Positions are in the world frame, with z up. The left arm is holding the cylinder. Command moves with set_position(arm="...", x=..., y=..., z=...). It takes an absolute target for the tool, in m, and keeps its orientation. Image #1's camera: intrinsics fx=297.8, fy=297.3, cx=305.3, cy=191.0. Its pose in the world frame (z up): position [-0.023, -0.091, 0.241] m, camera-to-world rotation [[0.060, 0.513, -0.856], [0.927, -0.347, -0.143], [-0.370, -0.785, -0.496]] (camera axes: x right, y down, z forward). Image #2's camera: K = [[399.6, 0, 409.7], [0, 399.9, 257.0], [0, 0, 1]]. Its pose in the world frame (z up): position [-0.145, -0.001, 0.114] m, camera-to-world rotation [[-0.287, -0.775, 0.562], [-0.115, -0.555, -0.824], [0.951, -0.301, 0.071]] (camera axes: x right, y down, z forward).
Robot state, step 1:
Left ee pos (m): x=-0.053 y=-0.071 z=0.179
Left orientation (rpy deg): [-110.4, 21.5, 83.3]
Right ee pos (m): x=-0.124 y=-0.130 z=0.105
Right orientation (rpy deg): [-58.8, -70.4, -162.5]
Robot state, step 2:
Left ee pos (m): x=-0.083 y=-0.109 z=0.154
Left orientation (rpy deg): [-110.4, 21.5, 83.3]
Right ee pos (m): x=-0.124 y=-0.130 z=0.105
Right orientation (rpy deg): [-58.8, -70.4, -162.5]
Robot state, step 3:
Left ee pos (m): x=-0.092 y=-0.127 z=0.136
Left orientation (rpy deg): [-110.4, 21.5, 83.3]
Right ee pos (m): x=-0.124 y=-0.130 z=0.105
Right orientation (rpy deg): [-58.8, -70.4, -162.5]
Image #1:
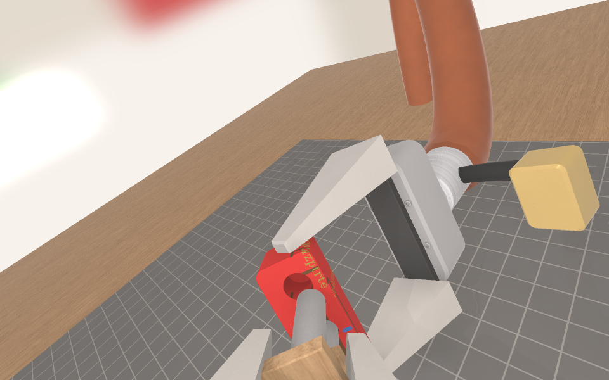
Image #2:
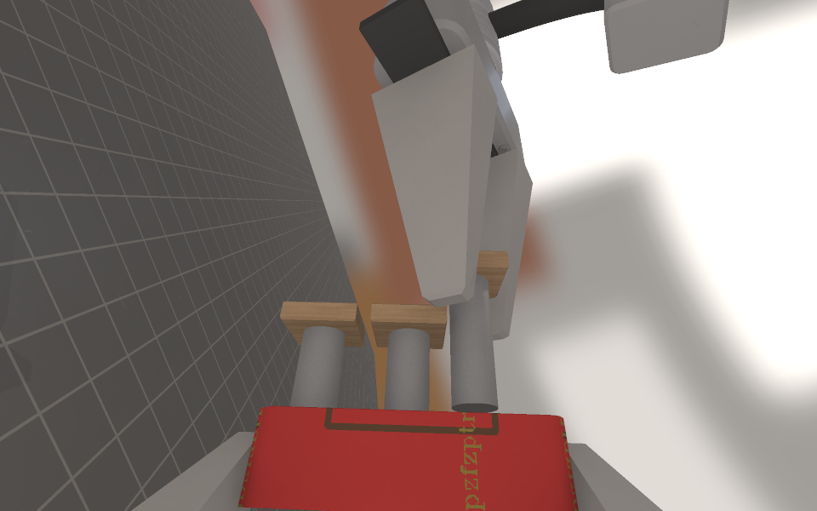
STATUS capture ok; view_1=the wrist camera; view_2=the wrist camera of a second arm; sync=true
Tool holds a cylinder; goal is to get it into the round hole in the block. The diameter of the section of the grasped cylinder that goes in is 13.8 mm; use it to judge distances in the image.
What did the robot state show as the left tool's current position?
x=-0.092 y=-0.127 z=0.136
